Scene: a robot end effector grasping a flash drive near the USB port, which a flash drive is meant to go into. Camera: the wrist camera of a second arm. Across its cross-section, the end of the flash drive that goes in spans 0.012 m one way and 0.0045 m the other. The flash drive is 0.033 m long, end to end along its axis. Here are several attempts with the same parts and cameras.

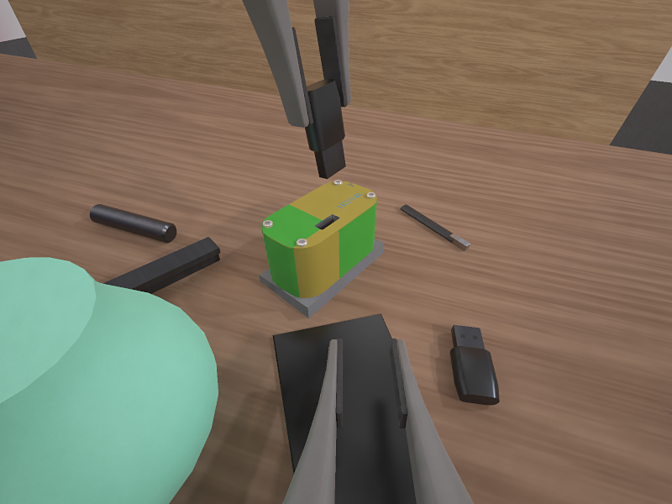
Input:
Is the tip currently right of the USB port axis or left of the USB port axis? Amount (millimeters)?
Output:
right, 3.1 mm
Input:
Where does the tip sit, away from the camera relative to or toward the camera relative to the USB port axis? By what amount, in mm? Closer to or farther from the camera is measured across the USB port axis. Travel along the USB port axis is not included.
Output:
toward, 1.6 mm
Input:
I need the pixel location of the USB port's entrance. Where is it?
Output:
[327, 221]

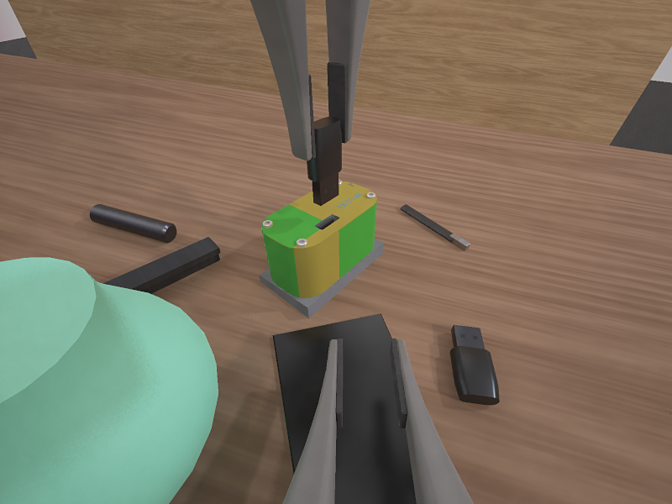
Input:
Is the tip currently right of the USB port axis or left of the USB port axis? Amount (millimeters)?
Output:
0.0 mm
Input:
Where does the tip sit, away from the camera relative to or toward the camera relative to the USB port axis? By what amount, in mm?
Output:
0.0 mm
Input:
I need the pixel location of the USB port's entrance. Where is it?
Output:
[327, 221]

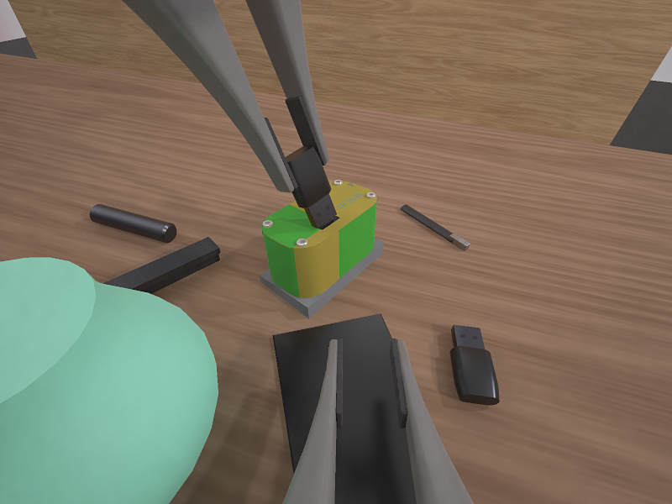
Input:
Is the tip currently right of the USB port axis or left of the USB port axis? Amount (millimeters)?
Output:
left, 1.2 mm
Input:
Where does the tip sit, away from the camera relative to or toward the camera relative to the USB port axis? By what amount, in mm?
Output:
toward, 1.4 mm
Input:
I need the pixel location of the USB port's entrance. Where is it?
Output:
[327, 221]

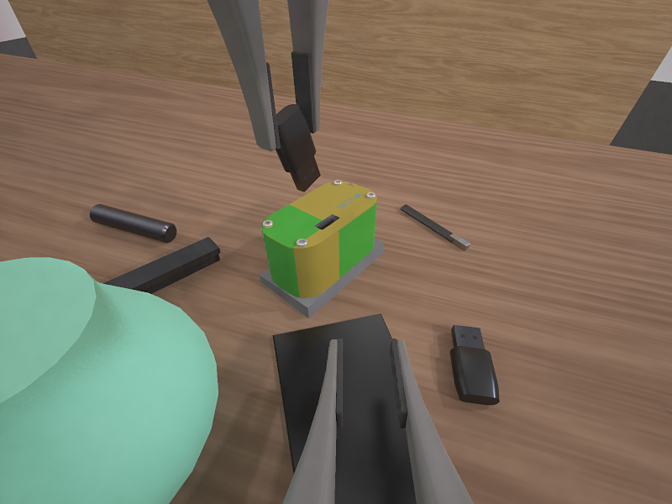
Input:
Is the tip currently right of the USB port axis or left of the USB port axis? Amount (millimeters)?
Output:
left, 7.1 mm
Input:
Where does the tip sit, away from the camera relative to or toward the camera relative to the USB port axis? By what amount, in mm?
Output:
away, 7.7 mm
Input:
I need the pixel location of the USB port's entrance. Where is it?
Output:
[327, 221]

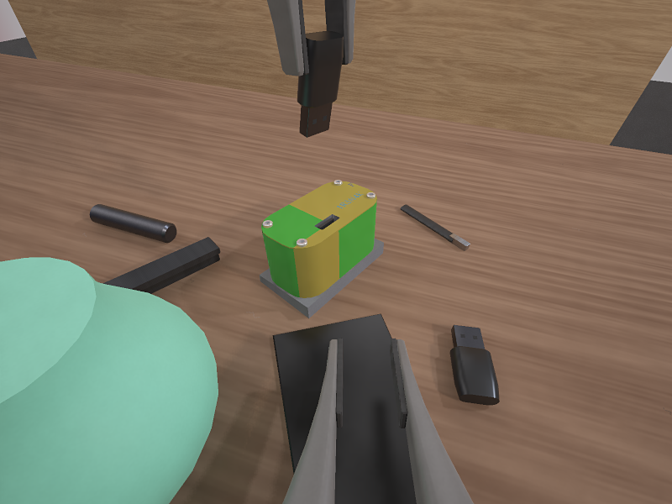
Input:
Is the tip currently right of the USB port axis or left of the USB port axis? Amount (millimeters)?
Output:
left, 3.5 mm
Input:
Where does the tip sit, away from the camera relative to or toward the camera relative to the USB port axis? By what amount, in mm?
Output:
away, 4.0 mm
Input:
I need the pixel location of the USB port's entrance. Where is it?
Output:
[327, 221]

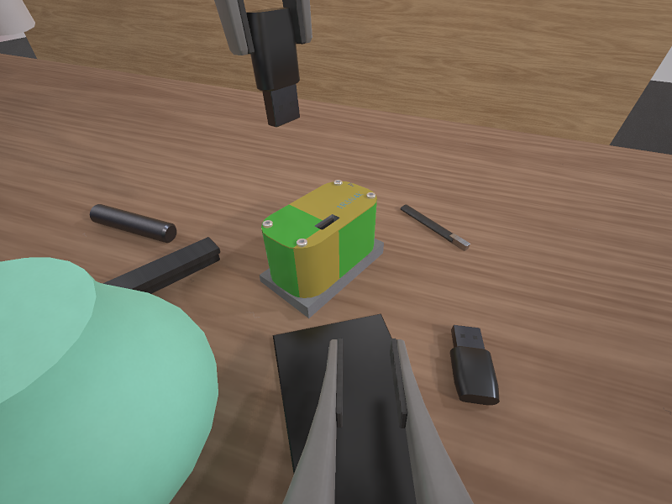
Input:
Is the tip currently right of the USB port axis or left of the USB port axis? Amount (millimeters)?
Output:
left, 14.0 mm
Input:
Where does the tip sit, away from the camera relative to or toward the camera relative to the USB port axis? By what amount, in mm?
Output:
toward, 2.2 mm
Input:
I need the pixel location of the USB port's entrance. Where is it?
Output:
[327, 221]

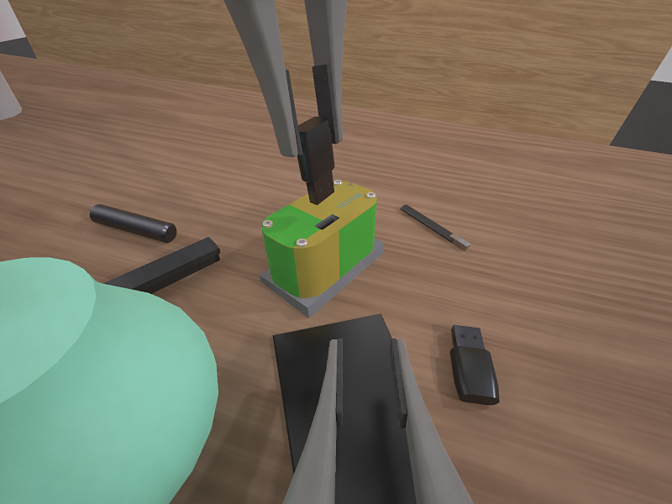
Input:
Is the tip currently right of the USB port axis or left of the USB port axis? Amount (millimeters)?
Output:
left, 1.7 mm
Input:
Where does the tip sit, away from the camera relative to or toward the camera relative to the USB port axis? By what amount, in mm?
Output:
away, 1.6 mm
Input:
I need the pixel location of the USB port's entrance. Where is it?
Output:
[327, 221]

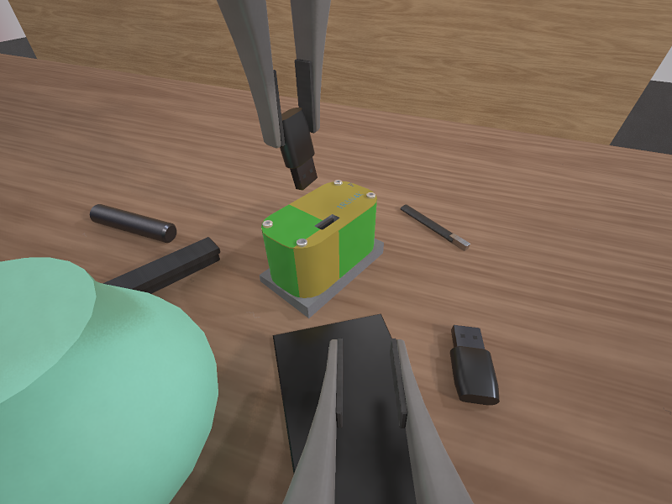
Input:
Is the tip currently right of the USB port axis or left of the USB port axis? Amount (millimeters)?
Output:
left, 8.3 mm
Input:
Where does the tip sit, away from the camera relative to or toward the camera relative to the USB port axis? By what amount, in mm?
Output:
away, 17.1 mm
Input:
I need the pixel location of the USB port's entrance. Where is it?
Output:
[327, 221]
